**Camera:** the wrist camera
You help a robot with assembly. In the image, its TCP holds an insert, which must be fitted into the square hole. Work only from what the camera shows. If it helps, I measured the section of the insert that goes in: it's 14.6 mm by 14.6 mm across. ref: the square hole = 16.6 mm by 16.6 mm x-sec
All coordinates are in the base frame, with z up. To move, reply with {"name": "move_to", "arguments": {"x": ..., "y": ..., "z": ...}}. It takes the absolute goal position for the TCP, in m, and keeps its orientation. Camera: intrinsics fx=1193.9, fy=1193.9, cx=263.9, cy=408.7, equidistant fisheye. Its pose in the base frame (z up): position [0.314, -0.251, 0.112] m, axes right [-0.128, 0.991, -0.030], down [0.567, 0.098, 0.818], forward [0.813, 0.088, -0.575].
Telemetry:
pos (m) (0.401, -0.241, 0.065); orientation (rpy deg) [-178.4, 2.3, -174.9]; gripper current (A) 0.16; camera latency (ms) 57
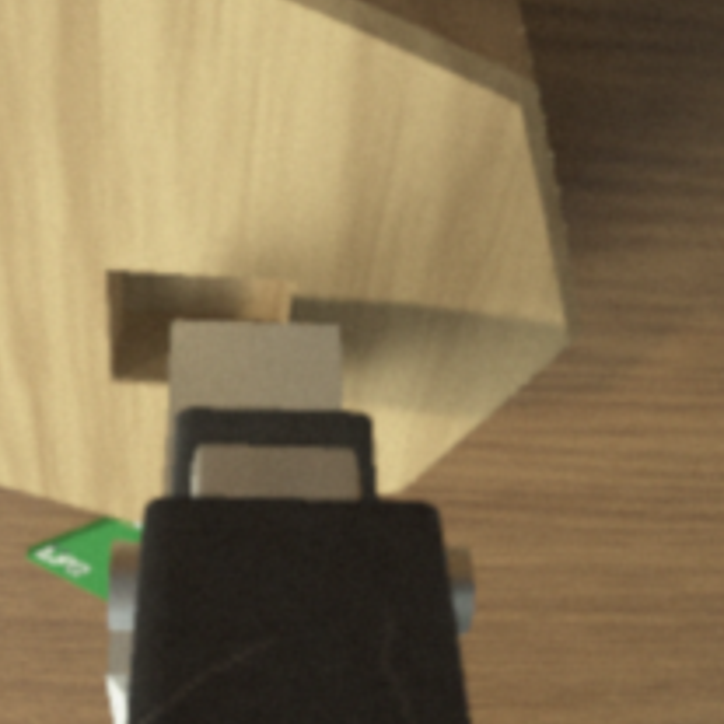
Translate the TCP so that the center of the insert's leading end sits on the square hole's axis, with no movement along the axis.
{"name": "move_to", "arguments": {"x": 0.401, "y": -0.246, "z": 0.065}}

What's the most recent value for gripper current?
0.16 A
